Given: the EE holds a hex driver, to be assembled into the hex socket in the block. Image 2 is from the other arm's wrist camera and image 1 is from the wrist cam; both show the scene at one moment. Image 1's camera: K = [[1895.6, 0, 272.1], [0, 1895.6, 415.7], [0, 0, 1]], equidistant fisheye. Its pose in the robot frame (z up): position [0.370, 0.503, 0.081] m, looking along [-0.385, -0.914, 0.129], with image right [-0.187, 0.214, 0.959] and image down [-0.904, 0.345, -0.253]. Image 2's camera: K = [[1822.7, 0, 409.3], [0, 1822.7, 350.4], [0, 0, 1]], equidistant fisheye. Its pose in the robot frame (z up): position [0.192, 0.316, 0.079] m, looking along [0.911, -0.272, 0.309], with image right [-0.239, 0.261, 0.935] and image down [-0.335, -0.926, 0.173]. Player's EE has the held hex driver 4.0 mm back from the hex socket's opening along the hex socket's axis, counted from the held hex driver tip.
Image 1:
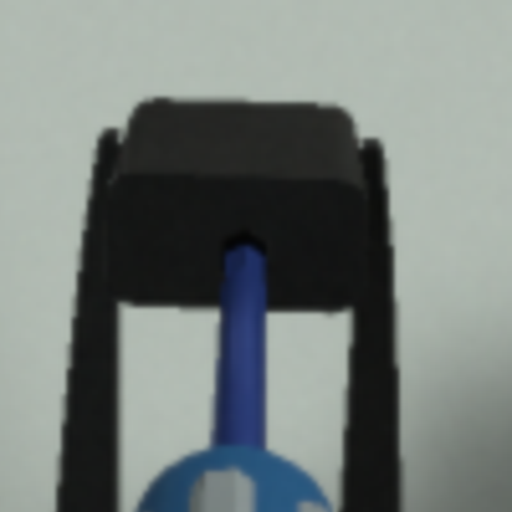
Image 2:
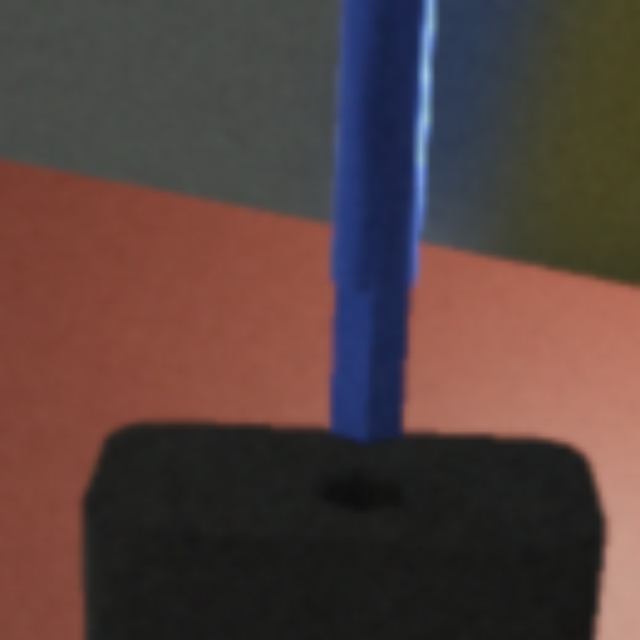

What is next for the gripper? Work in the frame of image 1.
It's lined up and straight, so push it straight in.
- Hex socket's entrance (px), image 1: (244, 254)
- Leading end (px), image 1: (244, 264)
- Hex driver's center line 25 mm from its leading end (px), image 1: (241, 335)
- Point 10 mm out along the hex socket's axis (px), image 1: (243, 280)
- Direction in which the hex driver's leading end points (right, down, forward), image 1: [0.00, -0.39, 0.92]
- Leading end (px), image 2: (365, 430)
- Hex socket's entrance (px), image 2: (363, 488)
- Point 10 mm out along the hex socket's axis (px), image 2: (370, 341)
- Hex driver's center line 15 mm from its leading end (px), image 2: (377, 201)
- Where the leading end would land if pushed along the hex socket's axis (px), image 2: (363, 488)
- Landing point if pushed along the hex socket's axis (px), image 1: (244, 254)
